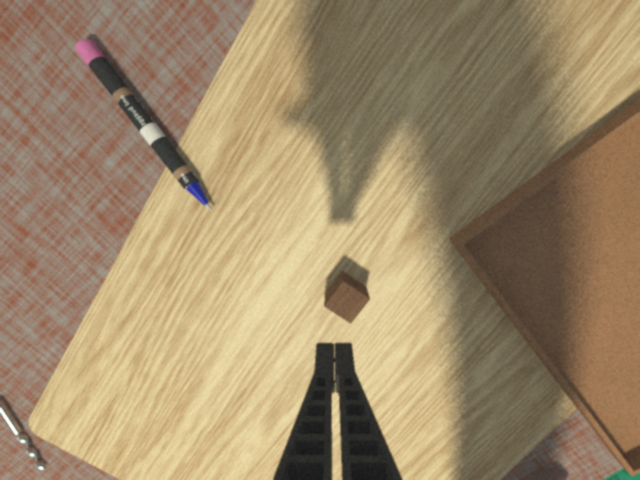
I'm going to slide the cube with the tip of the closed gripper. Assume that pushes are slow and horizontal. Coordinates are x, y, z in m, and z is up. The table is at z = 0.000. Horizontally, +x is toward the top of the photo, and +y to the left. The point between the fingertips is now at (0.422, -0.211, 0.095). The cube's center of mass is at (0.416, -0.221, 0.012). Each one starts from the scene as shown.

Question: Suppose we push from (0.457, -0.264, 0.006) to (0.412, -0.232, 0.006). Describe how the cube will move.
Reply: It slides, and turns clockwise by about 45° (seen from above).

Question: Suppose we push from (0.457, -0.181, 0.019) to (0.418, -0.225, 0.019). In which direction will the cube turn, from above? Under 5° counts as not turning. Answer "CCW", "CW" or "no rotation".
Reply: CW

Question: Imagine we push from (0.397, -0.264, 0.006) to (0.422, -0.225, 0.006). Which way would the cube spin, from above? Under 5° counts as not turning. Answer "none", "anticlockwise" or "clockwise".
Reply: anticlockwise

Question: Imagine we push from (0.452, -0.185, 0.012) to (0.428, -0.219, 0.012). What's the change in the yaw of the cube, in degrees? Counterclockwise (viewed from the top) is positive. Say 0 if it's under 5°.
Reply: -31

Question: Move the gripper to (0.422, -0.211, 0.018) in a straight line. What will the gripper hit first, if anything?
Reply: The cube

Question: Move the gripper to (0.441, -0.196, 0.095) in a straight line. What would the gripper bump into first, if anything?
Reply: Nothing
